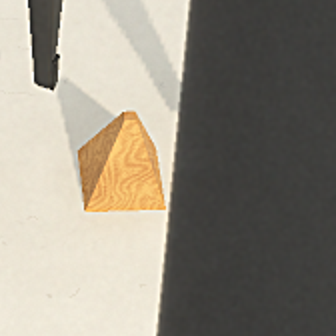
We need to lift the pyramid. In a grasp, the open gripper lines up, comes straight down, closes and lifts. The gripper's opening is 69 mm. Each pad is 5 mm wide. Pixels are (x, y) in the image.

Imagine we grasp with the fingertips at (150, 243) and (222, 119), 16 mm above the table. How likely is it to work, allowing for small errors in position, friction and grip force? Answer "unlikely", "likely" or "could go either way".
unlikely
